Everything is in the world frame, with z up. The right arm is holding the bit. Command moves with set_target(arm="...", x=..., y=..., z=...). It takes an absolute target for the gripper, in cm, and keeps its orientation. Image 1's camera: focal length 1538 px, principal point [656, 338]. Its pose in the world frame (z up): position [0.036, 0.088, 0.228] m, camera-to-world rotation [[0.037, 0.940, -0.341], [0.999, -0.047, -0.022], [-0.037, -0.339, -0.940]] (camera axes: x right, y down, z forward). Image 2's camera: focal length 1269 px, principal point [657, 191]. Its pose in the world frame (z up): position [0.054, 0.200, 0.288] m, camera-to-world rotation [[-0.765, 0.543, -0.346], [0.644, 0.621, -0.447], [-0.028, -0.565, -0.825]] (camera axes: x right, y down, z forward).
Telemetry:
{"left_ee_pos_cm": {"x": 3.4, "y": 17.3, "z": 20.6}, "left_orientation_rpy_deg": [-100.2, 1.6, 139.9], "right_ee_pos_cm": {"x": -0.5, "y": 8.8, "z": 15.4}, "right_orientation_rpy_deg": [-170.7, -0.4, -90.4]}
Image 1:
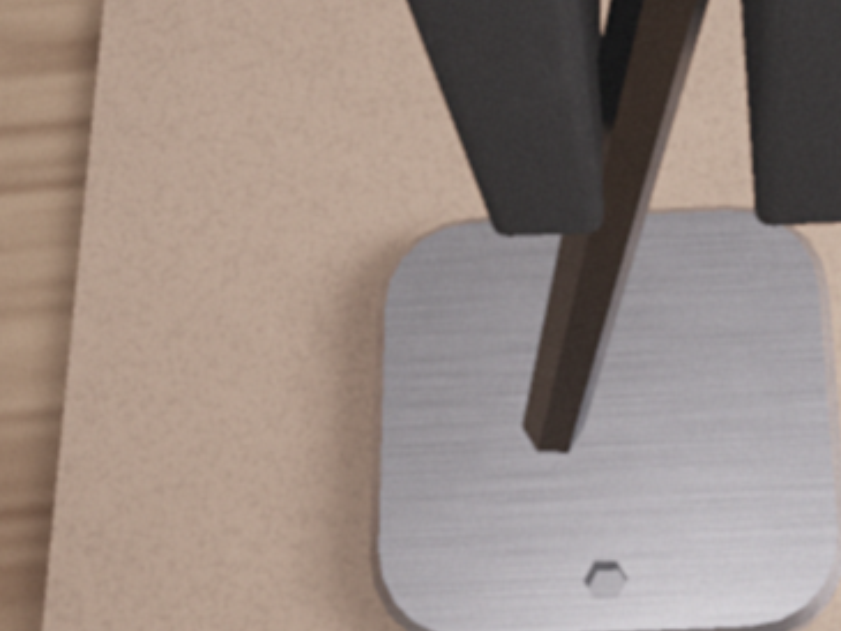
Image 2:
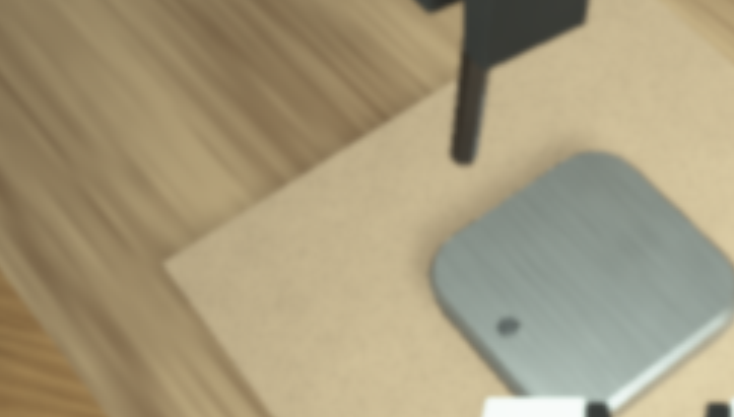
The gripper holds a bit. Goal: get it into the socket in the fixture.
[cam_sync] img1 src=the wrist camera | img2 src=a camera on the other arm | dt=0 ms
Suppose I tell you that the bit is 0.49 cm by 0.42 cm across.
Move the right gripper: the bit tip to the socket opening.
set_target(arm="right", x=-0.5, y=8.8, z=9.3)
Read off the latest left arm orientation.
[-100.2, 1.6, 139.9]
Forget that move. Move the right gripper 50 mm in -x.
set_target(arm="right", x=-5.5, y=8.8, z=15.4)
